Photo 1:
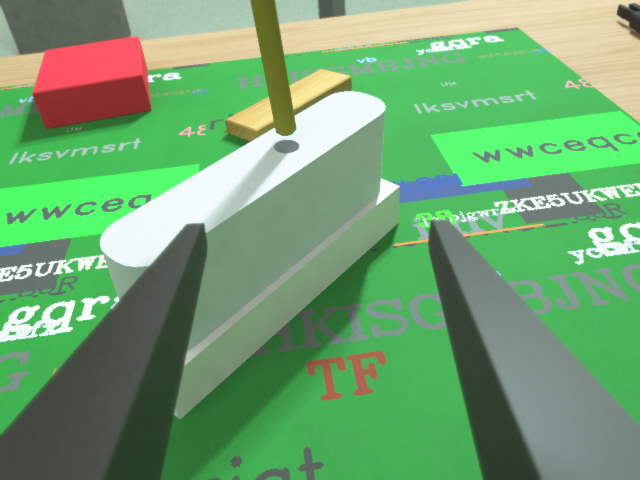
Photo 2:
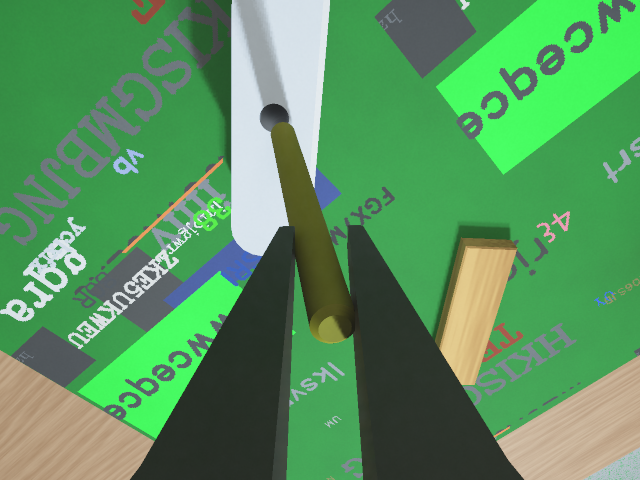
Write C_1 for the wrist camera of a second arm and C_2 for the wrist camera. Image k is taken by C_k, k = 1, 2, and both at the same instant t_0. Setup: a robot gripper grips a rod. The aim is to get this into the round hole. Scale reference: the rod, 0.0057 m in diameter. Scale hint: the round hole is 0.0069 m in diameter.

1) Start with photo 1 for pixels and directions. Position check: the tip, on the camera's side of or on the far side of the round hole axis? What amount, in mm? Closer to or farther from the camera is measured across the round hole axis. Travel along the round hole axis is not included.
3 mm to the far side

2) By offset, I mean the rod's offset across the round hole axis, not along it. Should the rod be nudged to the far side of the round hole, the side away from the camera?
No

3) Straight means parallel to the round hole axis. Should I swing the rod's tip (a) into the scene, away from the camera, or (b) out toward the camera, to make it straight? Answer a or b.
a

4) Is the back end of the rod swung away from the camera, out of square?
Yes

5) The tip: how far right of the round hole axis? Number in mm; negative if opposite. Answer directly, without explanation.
0

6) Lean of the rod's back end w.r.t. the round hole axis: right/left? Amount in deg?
6° left

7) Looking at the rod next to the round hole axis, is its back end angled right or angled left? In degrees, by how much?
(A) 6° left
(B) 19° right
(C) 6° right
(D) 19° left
A
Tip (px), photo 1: (286, 132)
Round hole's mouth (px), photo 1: (286, 146)
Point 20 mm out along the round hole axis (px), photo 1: (282, 75)
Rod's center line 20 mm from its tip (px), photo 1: (273, 59)
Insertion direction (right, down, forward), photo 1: [0.01, 0.76, 0.65]
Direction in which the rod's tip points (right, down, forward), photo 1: [0.13, 0.80, 0.59]
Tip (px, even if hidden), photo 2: (282, 133)
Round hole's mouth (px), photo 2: (274, 118)
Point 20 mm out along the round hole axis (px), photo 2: (267, 147)
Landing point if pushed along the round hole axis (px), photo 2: (283, 130)
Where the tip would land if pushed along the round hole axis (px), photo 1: (287, 139)
